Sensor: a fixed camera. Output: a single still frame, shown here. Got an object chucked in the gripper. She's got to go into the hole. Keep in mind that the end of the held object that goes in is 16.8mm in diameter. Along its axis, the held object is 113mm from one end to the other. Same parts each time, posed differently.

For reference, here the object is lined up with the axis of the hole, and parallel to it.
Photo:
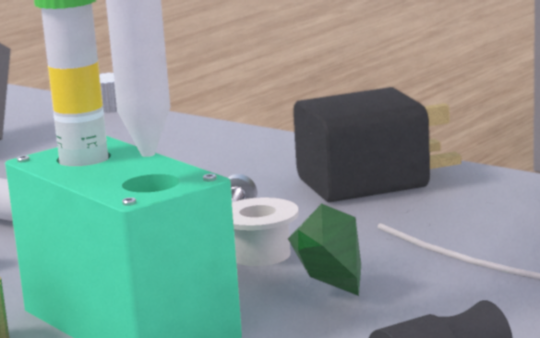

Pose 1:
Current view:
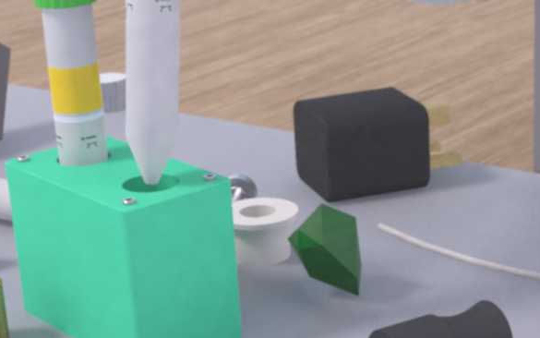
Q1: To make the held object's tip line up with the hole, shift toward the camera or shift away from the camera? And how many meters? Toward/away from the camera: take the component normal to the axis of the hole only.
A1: away, 0.0010 m

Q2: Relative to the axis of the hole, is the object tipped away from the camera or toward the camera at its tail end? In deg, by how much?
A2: away, 4°
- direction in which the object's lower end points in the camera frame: [-0.02, 0.95, 0.30]
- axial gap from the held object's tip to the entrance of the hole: 0.0004 m

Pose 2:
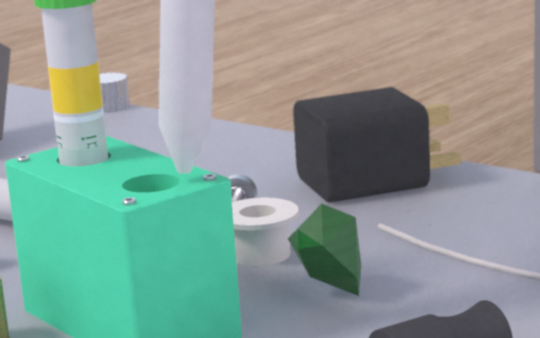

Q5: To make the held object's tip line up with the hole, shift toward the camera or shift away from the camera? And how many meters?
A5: away, 0.0016 m

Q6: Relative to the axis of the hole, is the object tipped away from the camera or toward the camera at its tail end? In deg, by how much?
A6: away, 4°
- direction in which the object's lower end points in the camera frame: [-0.03, 0.95, 0.30]
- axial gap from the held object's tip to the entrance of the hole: 0.0032 m

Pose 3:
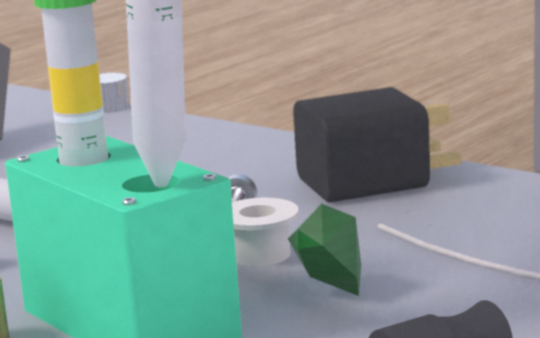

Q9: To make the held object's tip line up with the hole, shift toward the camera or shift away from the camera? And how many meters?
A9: away, 0.0035 m

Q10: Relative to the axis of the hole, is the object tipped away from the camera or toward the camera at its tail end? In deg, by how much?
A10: toward, 4°
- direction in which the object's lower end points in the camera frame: [0.02, 0.90, 0.43]
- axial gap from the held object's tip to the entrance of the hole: 0.0003 m

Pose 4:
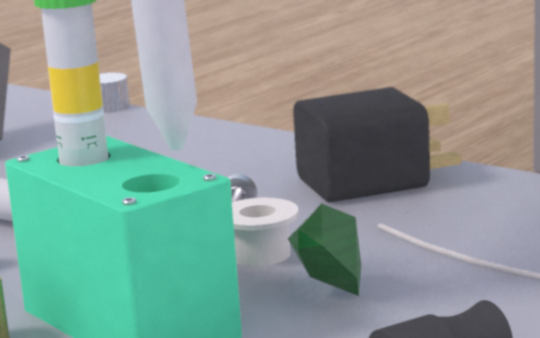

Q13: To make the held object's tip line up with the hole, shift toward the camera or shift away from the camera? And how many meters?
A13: toward, 0.0143 m

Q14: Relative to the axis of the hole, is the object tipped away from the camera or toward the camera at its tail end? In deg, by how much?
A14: away, 3°
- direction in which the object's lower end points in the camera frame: [0.12, 0.94, 0.32]
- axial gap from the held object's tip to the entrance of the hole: 0.0064 m

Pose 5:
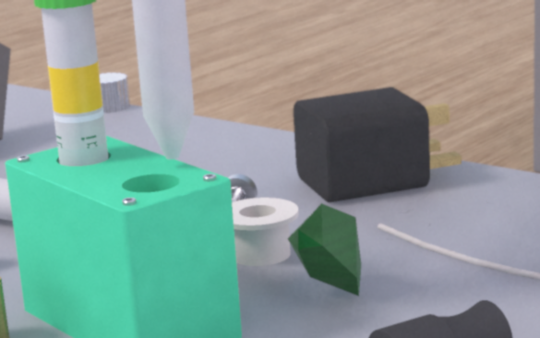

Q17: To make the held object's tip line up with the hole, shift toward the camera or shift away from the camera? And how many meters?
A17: toward, 0.0148 m

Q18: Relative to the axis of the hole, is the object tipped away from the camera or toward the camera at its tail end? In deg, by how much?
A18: 0°
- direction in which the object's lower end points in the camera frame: [0.07, 0.93, 0.37]
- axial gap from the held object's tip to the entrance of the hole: 0.0034 m

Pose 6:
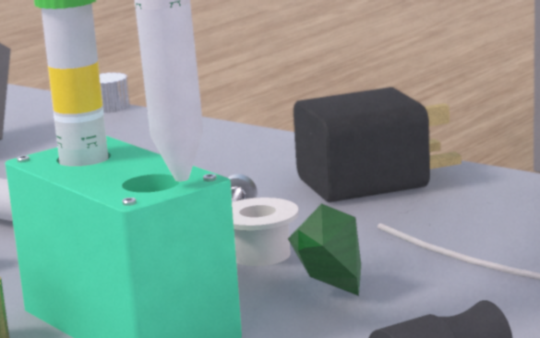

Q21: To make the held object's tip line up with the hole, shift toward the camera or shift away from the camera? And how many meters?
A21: away, 0.0066 m

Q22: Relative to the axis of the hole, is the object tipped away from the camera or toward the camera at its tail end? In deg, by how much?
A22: away, 2°
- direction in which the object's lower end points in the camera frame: [0.10, 0.93, 0.34]
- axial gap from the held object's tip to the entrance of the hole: 0.0024 m
